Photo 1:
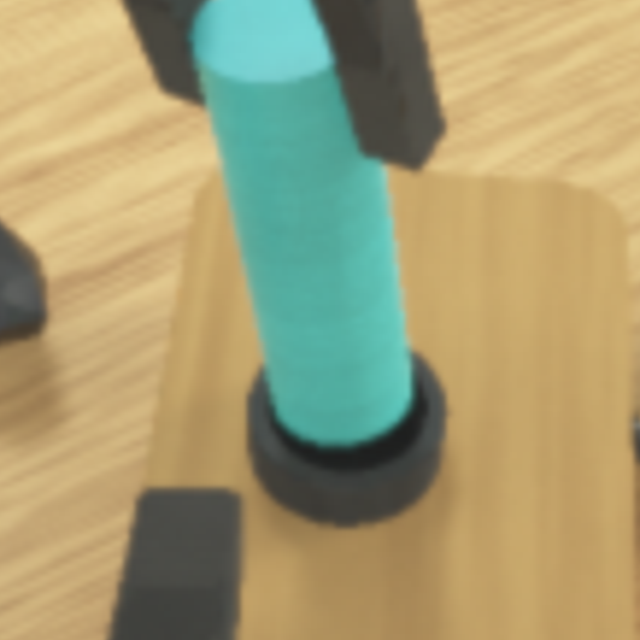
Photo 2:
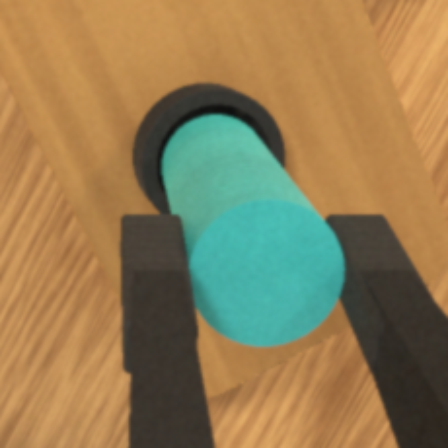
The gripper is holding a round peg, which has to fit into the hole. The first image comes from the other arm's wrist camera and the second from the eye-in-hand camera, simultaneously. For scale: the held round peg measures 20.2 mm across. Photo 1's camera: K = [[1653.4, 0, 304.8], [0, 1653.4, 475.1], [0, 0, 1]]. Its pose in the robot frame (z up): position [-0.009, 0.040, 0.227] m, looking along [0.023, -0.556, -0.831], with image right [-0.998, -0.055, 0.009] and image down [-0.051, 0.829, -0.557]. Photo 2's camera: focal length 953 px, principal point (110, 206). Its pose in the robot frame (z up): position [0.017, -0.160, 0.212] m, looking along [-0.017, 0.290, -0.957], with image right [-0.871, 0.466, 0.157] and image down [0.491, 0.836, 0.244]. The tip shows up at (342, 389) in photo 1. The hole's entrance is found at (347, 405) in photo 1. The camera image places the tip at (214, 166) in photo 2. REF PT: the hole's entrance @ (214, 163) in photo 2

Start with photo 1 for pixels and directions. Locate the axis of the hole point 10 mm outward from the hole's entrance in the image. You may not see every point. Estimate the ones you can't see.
(349, 363)
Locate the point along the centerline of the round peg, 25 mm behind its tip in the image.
(321, 266)
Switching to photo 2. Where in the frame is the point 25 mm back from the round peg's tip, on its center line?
(229, 198)
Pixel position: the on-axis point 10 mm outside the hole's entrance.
(228, 174)
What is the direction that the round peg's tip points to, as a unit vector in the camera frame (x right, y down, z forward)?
[0.00, -0.26, 0.97]
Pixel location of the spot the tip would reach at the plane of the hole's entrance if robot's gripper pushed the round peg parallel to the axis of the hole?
(209, 163)
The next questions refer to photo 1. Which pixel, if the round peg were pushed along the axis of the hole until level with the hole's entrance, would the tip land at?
(341, 402)
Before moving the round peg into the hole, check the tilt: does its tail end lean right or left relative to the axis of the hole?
Left
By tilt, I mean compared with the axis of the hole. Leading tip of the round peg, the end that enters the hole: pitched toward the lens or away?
Toward the lens
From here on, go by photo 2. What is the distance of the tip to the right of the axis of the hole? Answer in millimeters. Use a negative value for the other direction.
-1
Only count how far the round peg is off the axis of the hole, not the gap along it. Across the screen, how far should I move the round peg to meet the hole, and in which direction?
1 mm to the right
